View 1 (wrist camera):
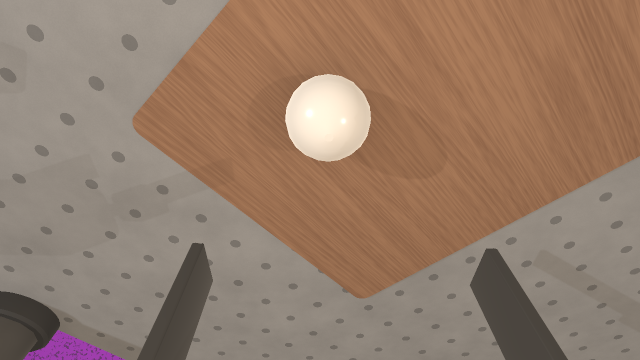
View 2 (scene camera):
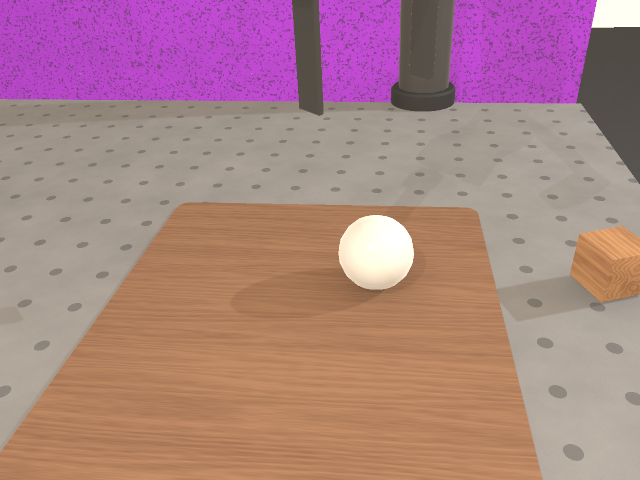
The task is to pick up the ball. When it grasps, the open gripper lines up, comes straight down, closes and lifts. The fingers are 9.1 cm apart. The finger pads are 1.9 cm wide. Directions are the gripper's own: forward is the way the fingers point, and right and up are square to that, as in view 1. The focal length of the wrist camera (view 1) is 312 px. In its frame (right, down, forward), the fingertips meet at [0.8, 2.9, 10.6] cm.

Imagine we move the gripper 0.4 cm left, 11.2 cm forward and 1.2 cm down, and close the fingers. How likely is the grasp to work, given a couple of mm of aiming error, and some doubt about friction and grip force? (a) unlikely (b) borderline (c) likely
b

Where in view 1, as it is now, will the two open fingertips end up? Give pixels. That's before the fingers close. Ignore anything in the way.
[256, 143] and [394, 146]
